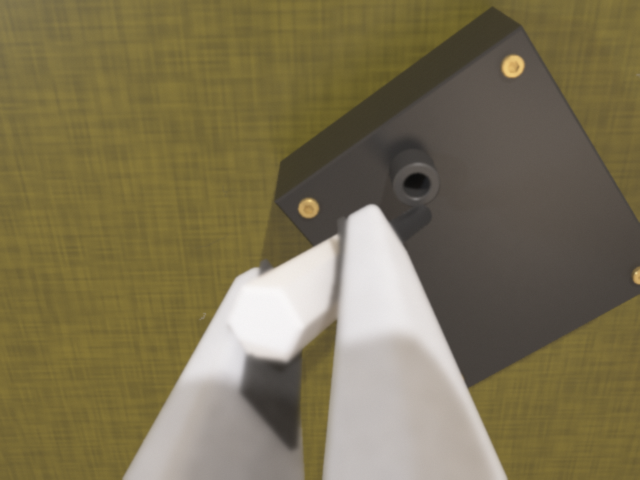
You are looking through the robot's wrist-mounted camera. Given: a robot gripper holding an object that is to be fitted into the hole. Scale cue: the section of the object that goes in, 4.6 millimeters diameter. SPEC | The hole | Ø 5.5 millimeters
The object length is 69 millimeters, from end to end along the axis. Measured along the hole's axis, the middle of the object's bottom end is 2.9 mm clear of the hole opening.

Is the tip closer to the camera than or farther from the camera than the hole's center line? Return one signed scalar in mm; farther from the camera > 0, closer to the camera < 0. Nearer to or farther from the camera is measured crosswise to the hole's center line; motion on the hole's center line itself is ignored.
5.1
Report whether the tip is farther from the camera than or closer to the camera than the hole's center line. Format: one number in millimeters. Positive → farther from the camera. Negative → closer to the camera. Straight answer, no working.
5.1
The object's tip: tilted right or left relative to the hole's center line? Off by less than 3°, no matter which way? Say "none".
right
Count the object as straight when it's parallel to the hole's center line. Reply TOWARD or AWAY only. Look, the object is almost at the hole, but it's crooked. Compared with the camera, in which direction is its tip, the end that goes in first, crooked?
AWAY
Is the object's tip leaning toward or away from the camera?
It's leaning away from the camera.
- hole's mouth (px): [416, 186]
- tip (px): [421, 215]
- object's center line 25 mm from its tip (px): [384, 240]
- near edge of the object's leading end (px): [418, 204]
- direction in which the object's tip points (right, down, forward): [0.39, -0.21, 0.90]
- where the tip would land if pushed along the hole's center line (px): [419, 209]
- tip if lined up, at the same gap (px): [418, 192]
